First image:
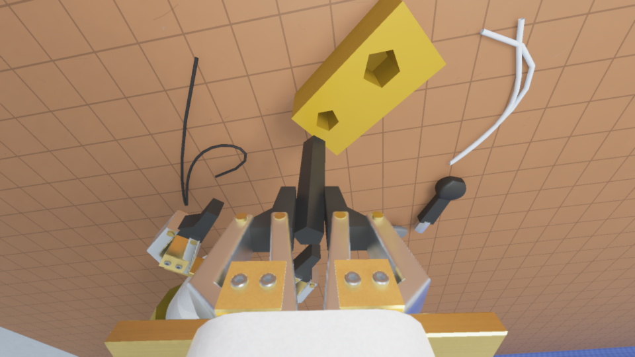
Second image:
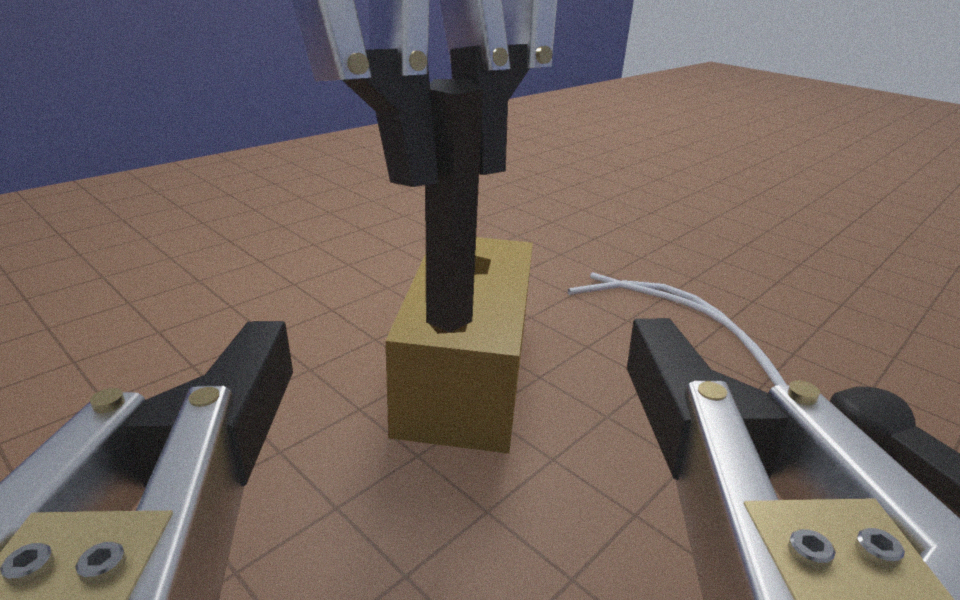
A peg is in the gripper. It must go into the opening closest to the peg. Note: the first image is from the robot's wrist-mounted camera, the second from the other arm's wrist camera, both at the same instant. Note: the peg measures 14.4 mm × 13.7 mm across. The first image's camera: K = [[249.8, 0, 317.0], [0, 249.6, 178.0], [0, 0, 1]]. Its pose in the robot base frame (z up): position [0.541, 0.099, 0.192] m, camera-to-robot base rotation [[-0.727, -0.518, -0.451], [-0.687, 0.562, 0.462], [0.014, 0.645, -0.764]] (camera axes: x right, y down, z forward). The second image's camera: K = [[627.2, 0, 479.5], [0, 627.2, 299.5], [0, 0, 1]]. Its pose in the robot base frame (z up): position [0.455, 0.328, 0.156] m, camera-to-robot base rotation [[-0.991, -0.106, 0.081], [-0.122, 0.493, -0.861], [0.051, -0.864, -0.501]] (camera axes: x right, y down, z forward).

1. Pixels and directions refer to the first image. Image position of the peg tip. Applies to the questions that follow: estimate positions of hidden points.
[314, 144]

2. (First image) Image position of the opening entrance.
[327, 120]

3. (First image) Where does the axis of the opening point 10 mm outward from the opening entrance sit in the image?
[327, 128]

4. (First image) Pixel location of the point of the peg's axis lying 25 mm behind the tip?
[313, 169]

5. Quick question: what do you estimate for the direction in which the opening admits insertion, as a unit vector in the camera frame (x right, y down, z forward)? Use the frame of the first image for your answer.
[-0.01, -0.65, 0.76]

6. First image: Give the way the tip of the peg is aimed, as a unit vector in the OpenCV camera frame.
[0.03, -0.68, 0.73]

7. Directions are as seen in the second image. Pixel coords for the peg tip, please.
[448, 317]

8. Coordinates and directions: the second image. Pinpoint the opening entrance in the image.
[448, 322]

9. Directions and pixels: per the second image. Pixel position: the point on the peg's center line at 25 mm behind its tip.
[450, 247]

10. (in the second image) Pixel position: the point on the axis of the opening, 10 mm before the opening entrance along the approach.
[449, 297]

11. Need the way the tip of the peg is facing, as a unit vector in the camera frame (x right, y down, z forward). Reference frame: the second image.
[-0.04, 0.83, 0.56]

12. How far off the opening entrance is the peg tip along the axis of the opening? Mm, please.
11 mm

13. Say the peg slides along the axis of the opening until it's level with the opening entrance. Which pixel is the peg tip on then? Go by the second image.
[447, 346]

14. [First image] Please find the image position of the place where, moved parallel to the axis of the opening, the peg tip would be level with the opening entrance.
[314, 136]

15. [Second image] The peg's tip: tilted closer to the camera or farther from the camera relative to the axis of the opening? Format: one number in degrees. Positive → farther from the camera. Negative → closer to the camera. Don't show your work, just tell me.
4

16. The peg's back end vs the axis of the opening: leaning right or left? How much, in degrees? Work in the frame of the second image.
1° left

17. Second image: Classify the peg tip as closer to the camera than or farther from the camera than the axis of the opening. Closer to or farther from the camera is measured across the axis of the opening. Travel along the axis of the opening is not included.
closer

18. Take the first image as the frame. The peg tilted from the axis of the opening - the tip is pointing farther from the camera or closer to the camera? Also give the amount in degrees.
3° closer
